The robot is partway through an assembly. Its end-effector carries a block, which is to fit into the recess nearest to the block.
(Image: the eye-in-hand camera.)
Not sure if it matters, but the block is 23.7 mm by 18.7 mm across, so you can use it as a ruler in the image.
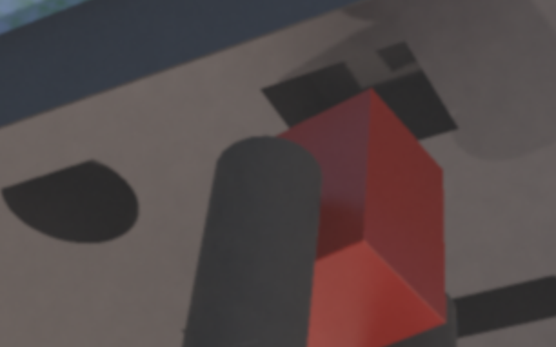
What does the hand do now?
Swing the block's rear end 3° away from the camera, pivoting on its leading end. Turn it 8° clockwise, as seen from its rear end. Shift the block 2.0 mm right. Then slide it straight in.
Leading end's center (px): (340, 161)
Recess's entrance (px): (360, 109)
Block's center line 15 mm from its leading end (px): (334, 238)
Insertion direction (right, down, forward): [0.09, -0.70, 0.71]
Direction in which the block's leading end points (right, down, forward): [0.05, -0.67, 0.74]
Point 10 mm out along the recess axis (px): (354, 156)
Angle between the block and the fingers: 0°
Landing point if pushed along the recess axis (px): (347, 105)
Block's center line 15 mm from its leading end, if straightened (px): (330, 241)
